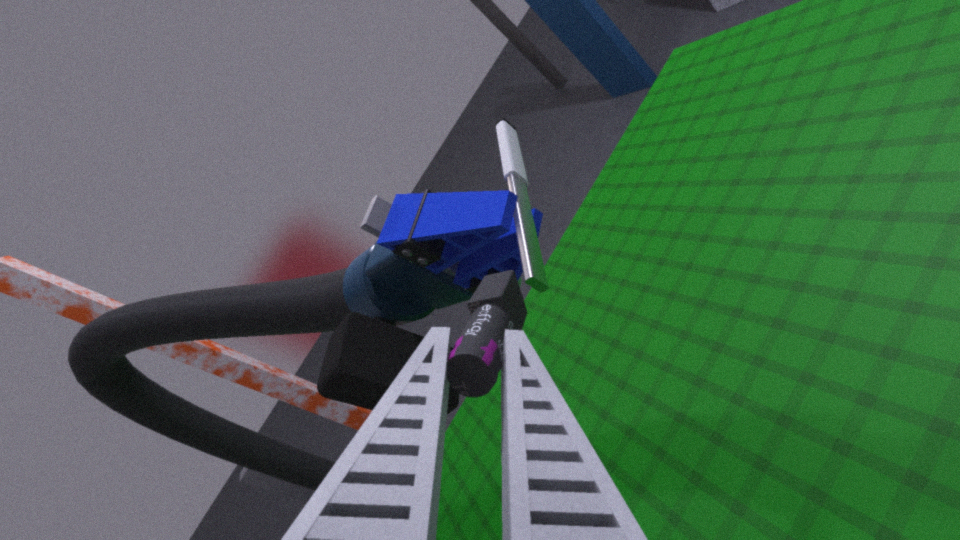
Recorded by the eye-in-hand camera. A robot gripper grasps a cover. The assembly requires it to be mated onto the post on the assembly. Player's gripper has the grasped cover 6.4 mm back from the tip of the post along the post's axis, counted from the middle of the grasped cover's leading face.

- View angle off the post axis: 49 deg
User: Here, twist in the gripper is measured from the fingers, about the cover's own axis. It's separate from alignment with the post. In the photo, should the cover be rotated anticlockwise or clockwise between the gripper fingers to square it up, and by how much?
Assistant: It should be rotated 21° clockwise between the fingers.
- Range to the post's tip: 14.6 cm
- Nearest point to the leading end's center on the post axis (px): x=539, y=299
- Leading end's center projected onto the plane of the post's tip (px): x=504, y=280
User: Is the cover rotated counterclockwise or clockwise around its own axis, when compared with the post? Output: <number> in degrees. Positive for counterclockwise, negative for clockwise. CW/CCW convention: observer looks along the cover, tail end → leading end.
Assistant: -25
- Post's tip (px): x=536, y=284
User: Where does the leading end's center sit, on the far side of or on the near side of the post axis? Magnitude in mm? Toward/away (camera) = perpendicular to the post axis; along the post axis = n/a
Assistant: Near side, 4.9 mm
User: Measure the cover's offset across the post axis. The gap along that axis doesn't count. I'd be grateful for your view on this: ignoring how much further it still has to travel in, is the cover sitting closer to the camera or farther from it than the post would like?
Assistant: closer
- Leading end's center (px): x=506, y=294
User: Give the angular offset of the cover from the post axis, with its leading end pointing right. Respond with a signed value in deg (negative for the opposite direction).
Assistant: 13
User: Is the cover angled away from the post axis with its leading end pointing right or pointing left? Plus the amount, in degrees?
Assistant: Right, 13 deg
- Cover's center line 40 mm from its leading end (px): x=474, y=363
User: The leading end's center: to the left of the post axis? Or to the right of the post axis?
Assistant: Left
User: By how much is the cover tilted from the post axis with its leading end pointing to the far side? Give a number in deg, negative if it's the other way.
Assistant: 27
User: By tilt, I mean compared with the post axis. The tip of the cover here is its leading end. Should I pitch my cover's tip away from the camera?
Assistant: No.
